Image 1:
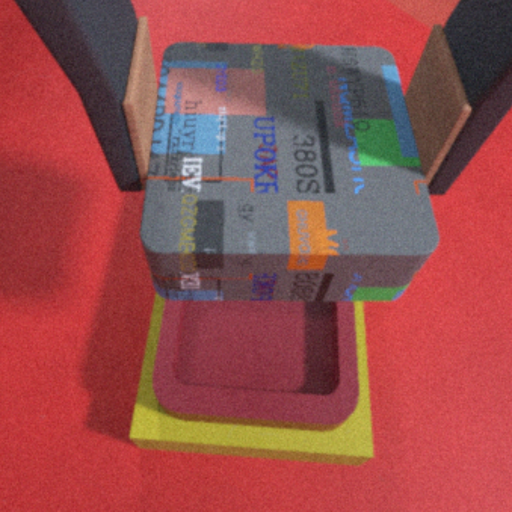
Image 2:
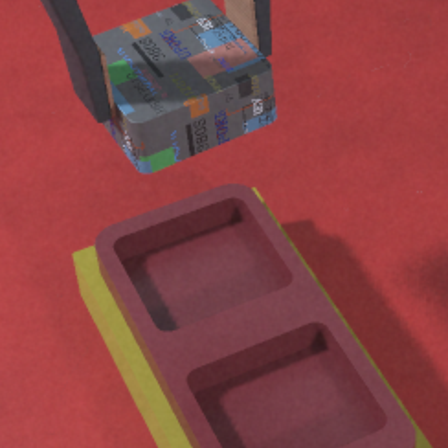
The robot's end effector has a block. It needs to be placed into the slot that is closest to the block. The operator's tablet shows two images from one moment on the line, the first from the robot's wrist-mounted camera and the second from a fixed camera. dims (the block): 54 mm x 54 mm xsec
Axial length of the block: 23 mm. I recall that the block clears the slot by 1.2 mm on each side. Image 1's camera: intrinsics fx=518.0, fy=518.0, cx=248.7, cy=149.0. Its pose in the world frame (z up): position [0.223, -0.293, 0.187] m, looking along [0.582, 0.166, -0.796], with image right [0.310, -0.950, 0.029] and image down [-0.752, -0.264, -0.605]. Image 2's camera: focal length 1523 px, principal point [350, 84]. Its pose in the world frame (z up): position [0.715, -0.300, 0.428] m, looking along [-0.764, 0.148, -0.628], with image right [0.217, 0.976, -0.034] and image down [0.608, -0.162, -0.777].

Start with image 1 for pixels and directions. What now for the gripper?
Roll the block 4° clockwise, as seen from its top. Then guide it straight in.
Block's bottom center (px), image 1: [275, 192]
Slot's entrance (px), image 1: [259, 306]
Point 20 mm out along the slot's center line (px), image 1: [262, 284]
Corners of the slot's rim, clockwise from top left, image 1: [192, 231], [334, 242], [340, 396], [169, 383]
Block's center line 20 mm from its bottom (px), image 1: [283, 141]
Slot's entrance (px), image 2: [201, 261]
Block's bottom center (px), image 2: [179, 107]
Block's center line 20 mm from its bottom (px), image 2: [172, 63]
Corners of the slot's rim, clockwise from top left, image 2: [109, 241], [239, 194], [297, 282], [160, 335]
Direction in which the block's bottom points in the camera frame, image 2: [0.05, 0.78, 0.63]
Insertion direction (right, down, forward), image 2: [0.03, 0.78, 0.63]
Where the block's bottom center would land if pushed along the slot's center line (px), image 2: [200, 260]
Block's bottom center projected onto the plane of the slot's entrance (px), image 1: [260, 308]
